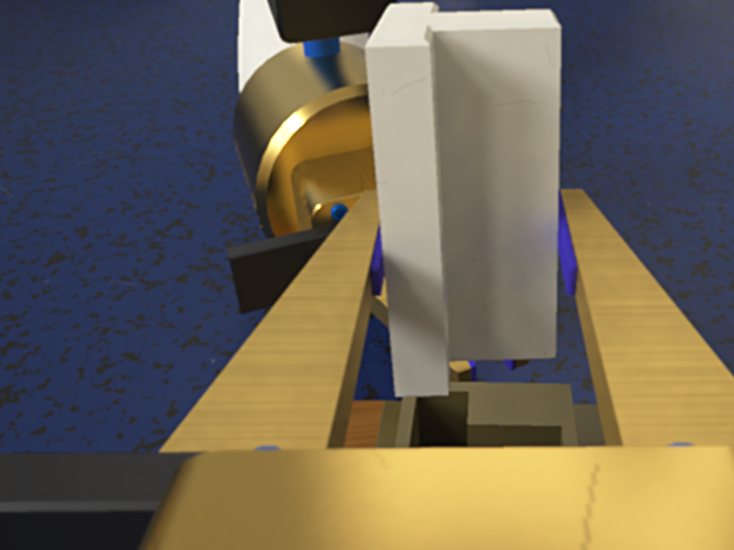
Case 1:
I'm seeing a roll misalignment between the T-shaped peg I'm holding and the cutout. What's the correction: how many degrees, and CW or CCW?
2° CW

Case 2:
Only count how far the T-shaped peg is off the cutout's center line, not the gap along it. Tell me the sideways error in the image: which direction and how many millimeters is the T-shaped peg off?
Left, 2 mm

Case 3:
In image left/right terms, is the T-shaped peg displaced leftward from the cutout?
Yes

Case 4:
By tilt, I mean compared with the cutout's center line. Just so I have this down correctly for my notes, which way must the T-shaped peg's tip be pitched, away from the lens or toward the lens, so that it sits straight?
Away

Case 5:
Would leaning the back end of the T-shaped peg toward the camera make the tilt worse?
No

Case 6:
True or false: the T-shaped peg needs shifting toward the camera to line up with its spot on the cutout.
True

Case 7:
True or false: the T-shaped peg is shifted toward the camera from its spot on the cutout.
False

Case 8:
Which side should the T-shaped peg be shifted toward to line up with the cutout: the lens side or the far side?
the lens side
